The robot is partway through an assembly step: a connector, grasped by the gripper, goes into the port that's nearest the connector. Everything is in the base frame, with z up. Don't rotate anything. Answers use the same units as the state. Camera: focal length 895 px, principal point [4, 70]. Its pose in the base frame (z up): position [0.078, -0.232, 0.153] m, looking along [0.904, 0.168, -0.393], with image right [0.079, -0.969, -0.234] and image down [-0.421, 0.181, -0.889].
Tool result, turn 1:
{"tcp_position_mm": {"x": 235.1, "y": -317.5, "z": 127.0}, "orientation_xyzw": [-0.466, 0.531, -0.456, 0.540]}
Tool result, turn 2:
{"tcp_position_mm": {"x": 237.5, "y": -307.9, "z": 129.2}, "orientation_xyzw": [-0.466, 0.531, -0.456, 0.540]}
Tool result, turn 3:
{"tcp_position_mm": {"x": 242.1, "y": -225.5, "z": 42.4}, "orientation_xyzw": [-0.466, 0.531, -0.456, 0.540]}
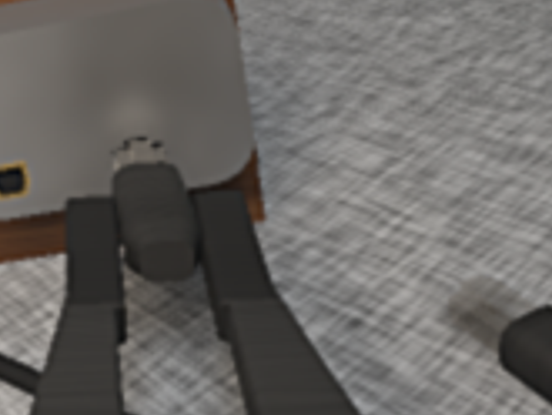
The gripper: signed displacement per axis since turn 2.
{"x": 4.6, "y": 82.4, "z": -86.8}
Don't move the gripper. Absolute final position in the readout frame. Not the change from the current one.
{"x": 242.1, "y": -225.5, "z": 42.4}
